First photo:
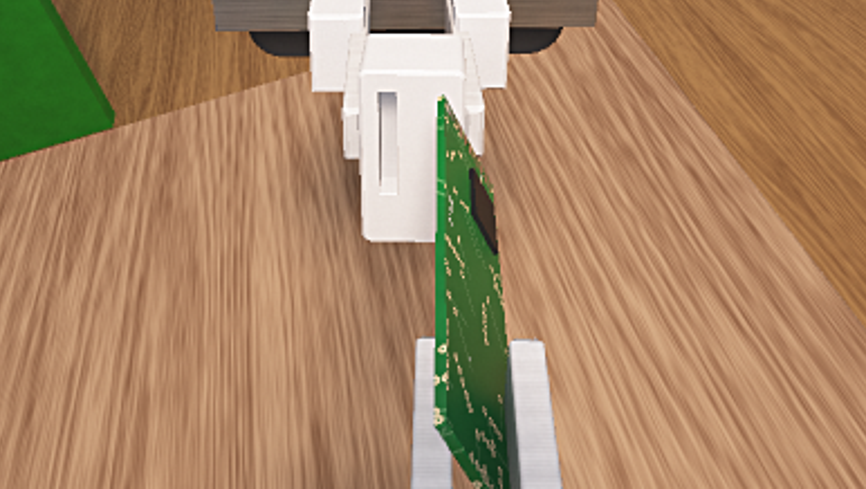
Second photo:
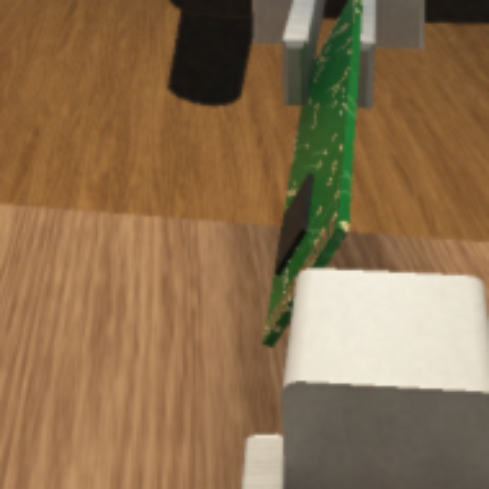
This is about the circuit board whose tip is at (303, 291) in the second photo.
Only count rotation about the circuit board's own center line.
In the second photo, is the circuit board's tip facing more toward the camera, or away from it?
toward

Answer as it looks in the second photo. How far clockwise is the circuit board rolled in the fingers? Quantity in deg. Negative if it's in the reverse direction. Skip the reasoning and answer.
25
